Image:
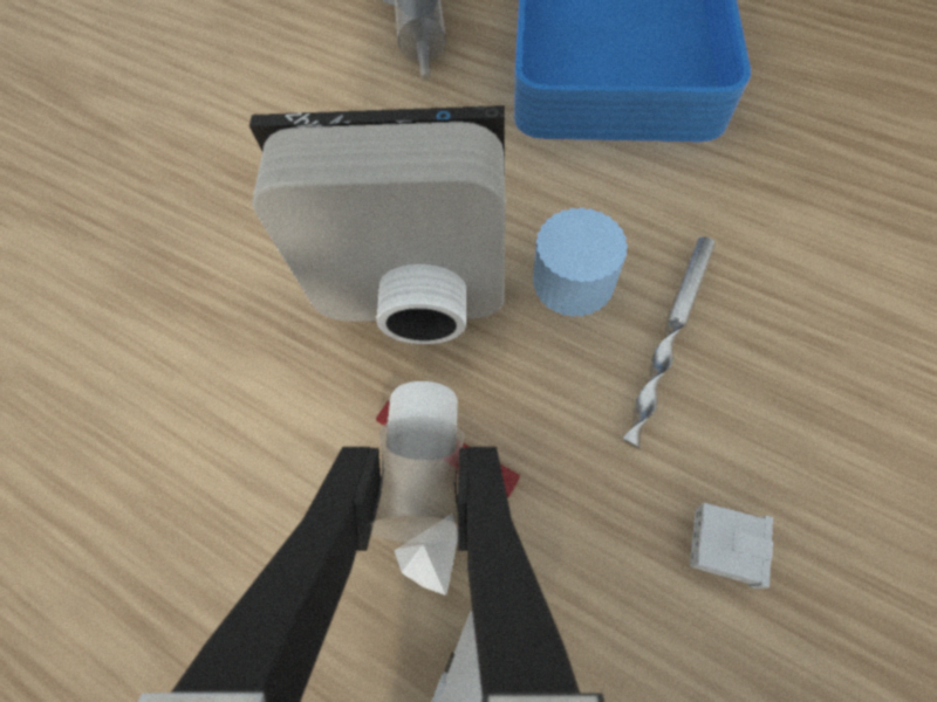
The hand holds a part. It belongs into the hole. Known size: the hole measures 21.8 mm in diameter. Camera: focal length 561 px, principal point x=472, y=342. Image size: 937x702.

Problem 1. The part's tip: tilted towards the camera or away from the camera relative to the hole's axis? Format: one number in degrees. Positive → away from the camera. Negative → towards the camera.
9
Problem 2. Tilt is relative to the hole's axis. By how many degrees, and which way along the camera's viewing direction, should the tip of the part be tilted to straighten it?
9° toward the camera
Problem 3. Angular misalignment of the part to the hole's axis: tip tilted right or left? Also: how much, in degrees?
1° right
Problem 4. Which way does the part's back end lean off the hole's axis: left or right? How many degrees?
1° left
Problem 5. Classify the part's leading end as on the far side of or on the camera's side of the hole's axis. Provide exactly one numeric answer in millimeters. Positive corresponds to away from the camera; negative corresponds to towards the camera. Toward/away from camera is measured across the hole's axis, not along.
-0.7
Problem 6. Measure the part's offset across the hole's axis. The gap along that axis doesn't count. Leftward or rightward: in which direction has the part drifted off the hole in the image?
Rightward
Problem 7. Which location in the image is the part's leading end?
x=424, y=397
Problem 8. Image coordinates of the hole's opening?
x=421, y=325
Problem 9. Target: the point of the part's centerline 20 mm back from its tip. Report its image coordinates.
x=420, y=463
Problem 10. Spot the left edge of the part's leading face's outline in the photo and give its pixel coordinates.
x=392, y=395
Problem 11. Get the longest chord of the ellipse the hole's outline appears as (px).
71
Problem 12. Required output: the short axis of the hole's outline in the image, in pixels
33
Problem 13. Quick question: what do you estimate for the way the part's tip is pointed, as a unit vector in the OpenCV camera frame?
[0.01, -0.82, 0.57]
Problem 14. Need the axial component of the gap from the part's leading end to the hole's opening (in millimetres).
23.6
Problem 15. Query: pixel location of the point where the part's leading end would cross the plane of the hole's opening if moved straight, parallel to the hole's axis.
x=427, y=324
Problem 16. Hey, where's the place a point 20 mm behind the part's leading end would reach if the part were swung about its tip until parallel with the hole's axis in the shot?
x=421, y=466
